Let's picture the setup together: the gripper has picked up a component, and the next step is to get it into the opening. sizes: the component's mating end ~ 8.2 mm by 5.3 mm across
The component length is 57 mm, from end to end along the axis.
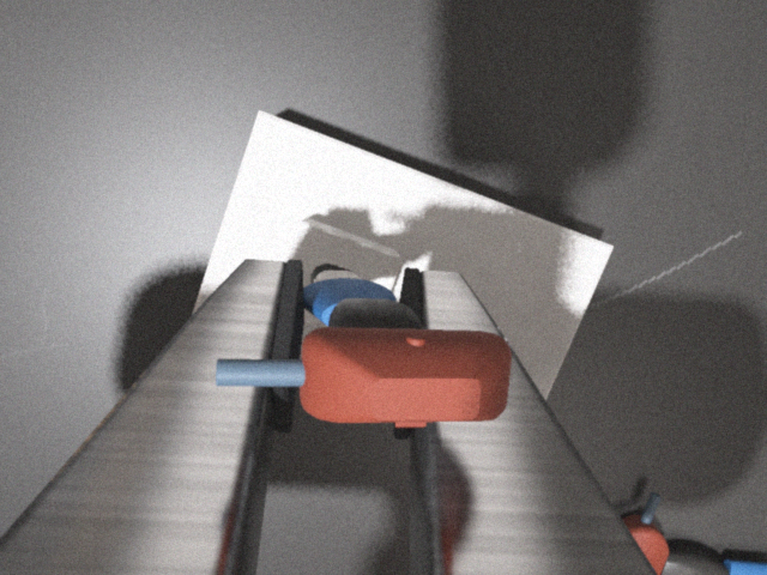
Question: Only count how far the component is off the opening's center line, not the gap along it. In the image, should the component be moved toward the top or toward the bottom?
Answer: Bottom
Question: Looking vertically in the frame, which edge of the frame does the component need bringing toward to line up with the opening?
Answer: The bottom edge
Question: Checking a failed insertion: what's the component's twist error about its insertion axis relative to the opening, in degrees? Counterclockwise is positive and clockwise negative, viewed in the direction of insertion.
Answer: 16.4°
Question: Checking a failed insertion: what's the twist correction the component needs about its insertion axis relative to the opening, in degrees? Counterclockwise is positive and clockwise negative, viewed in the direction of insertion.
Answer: -16.4°
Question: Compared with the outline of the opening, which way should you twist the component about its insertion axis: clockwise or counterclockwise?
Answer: Twist it clockwise.
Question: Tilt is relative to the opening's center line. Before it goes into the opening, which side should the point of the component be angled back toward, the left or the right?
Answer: It should be angled back toward the right.
